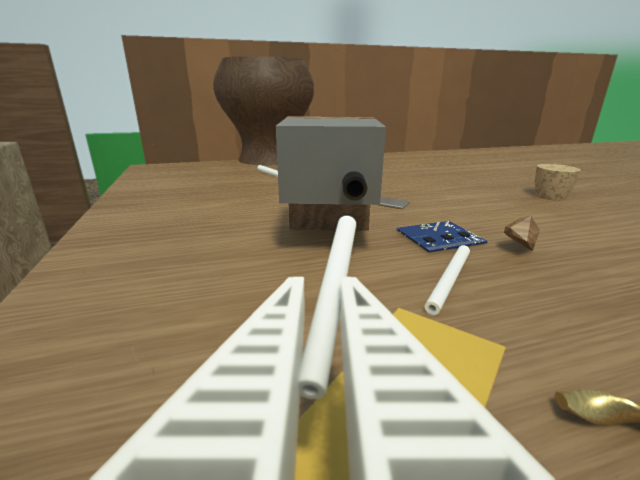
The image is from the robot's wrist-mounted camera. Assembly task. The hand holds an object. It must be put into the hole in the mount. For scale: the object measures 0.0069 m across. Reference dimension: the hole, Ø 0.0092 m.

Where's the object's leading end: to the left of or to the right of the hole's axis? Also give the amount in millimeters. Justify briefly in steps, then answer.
Leading end at (347, 223), hole at (355, 188)
Gap along the axis ≈ 52.6 mm
Pushed straight in, it lands at (342, 187)
Its miss has a component of 11.7 px to the left
Scale that way ≈ 1.93 px/mm
Offset = 11.7 / 1.93 = 6.1 mm
Answer: Left, 6.1 mm

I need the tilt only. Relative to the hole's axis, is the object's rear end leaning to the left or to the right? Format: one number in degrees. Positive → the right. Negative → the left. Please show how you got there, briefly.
Leading end at (347, 223)
50 mm back along its center line: (326, 318)
If it were straight, that would be at (355, 294)
The difference has a component of 33.8 px to the left
At about 3.83 px/mm, that's 33.8 / 3.83 = 8.8 mm
Its rear end leans asin(8.8 / 50) = 10° that way, so its leading end points to the right
Answer: -10

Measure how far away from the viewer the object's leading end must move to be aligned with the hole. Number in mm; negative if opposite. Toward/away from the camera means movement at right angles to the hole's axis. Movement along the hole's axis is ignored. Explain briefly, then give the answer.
Leading end at (347, 223), hole at (355, 188)
Gap along the axis ≈ 52.6 mm
Pushed straight in, it lands at (342, 187)
Its miss has a component of 3.6 px toward the viewer
Scale that way ≈ 1.87 px/mm
Offset = 3.6 / 1.87 = 1.9 mm
Answer: 1.9

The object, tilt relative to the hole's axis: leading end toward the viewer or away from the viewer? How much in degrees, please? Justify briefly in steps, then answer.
Leading end at (347, 223)
50 mm back along its center line: (326, 318)
If it were straight, that would be at (355, 294)
The difference has a component of 21.5 px away from the viewer
At about 3.24 px/mm, that's 21.5 / 3.24 = 6.6 mm
Its rear end leans asin(6.6 / 50) = 8° that way, so its leading end points toward the viewer
Answer: Toward, 8°

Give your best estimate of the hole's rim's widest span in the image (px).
18 px

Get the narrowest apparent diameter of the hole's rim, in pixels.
17 px

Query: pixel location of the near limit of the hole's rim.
(353, 180)

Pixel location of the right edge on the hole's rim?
(363, 187)

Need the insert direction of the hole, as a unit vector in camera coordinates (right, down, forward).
[0.02, -0.40, 0.92]
